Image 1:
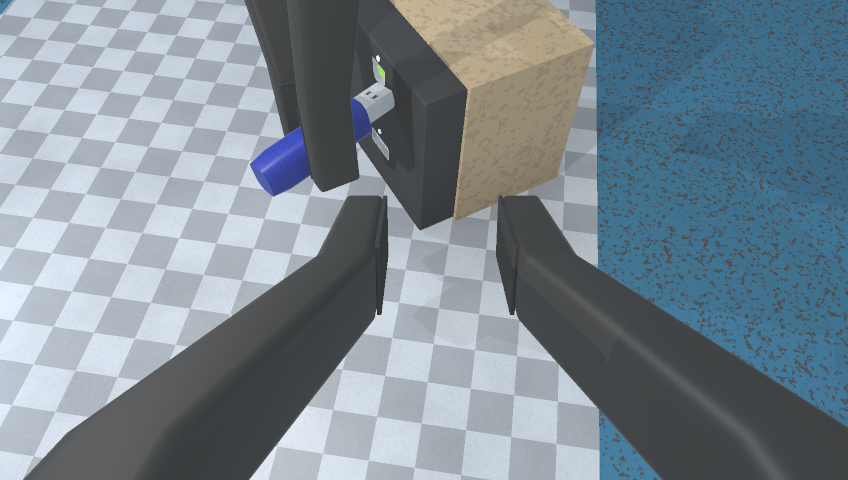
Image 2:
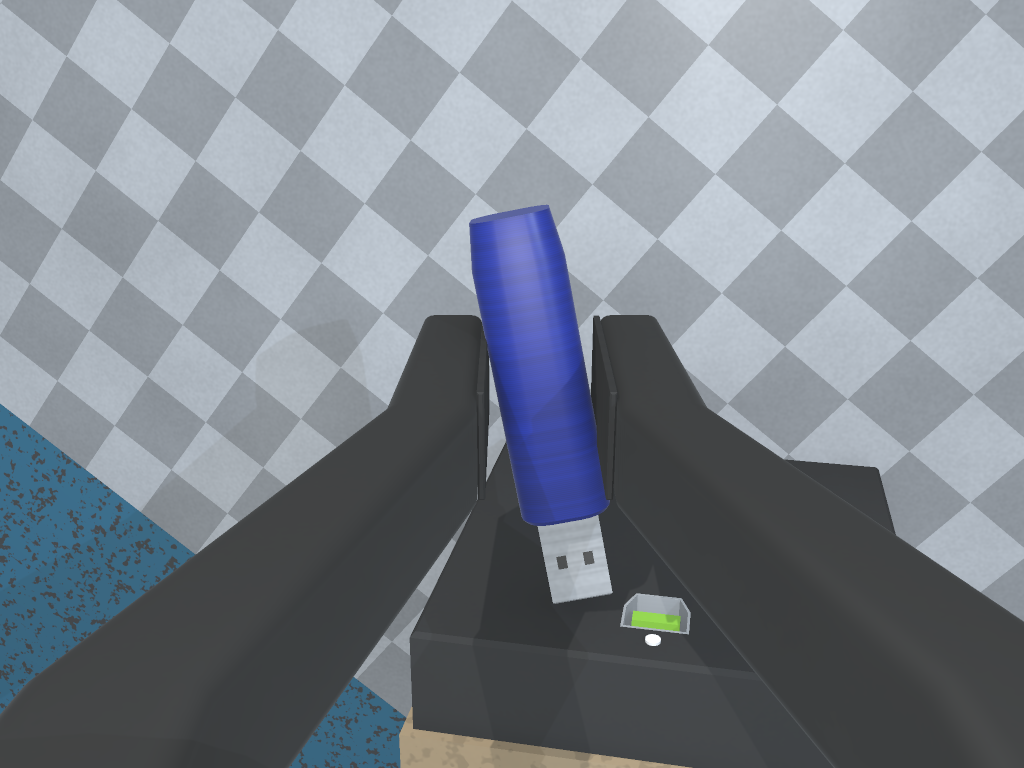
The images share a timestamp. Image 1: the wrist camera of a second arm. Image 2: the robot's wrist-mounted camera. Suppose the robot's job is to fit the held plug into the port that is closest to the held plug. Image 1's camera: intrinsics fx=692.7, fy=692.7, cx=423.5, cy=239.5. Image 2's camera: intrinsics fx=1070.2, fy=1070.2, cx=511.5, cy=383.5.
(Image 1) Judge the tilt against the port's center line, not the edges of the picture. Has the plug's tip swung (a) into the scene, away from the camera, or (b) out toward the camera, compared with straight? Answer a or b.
a

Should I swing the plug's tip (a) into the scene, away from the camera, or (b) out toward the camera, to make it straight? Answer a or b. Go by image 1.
b

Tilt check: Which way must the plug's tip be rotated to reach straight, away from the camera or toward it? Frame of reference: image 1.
The tip must be rotated 4.9° toward the camera.

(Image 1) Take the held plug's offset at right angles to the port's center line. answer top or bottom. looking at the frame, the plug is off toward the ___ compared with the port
bottom

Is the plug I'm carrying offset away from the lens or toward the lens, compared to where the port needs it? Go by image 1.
It's offset toward the lens.

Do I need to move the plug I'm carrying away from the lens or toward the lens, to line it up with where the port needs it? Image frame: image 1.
I need to move it away from the lens.

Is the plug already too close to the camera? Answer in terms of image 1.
Yes

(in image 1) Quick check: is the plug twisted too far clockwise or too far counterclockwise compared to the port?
counterclockwise

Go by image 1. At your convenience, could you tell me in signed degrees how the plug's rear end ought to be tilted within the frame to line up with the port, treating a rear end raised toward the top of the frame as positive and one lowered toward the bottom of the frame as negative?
+13.2°
